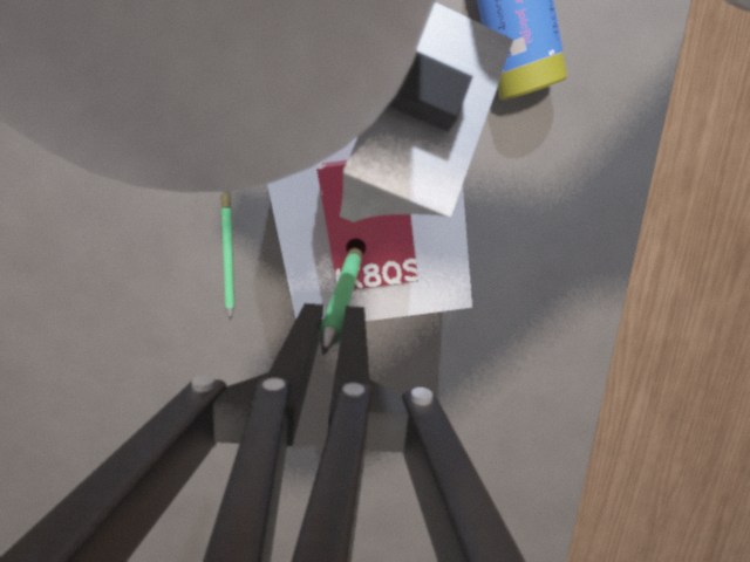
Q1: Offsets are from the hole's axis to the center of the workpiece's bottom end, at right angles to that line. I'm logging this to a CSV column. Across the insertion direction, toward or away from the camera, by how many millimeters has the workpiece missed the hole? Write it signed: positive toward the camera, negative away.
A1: -2.1

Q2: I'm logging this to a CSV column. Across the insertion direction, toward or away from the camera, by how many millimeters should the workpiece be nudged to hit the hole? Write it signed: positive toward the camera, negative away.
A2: 2.1

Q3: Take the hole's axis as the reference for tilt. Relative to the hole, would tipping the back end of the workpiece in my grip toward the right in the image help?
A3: Yes

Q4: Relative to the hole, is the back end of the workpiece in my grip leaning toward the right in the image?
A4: No

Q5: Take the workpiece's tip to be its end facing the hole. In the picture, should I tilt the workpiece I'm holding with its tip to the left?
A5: Yes
